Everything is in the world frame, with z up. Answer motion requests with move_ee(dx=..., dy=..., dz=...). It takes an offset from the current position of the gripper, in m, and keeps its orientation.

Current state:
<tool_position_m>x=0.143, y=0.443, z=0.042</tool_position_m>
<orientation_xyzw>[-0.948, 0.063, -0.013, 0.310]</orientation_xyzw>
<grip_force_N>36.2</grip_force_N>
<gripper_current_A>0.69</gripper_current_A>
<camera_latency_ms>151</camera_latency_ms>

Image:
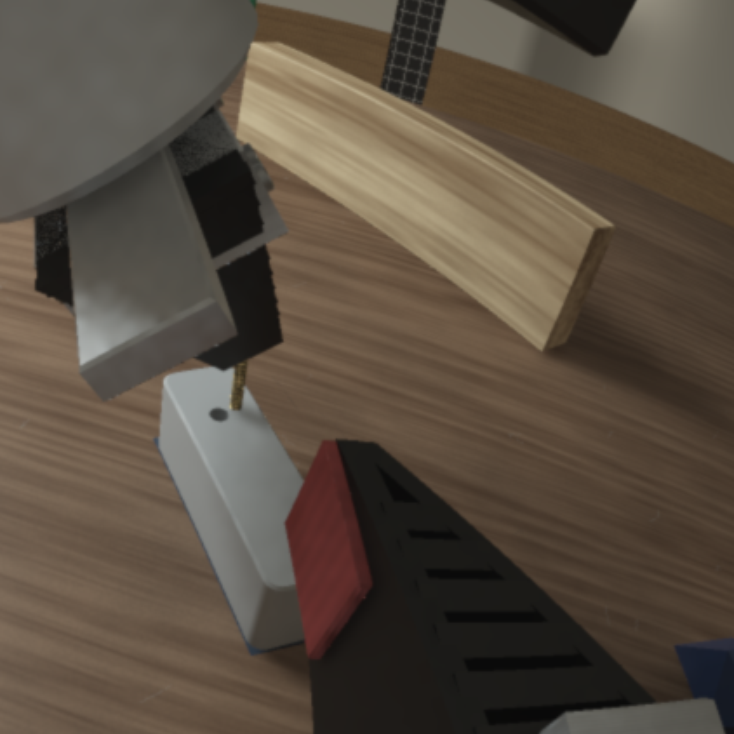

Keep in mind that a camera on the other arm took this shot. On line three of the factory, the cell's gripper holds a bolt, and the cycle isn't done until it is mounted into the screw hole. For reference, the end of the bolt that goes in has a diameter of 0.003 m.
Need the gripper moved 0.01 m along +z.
move_ee(dx=0.000, dy=0.000, dz=0.010)
